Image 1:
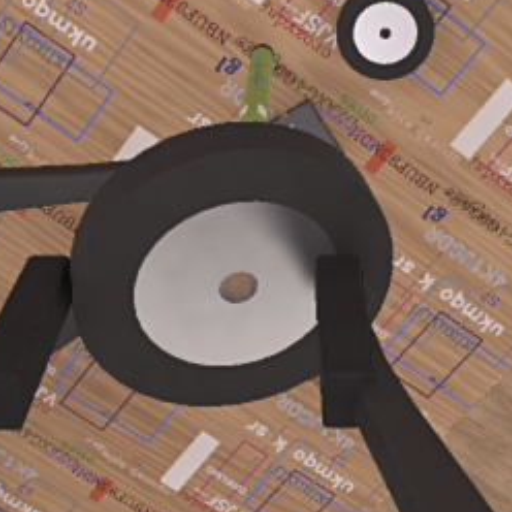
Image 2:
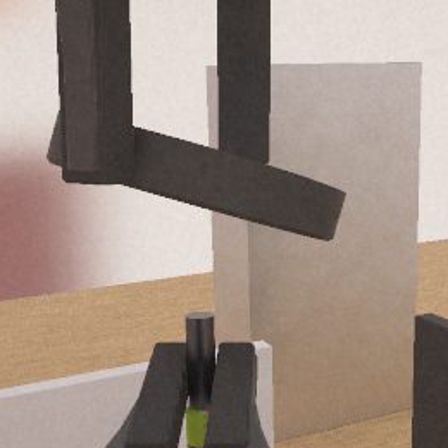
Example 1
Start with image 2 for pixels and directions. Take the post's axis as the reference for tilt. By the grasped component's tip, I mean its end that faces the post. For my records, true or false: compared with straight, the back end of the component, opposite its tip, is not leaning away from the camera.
False
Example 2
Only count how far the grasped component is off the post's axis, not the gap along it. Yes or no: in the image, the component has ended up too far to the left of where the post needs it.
Yes
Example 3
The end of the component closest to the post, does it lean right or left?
It leans left.
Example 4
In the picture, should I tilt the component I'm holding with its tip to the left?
No
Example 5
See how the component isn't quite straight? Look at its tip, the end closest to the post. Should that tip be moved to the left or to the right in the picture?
Right
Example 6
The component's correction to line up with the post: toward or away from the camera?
Away
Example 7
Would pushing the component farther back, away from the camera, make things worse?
No
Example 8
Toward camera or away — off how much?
0.7 mm toward the camera.
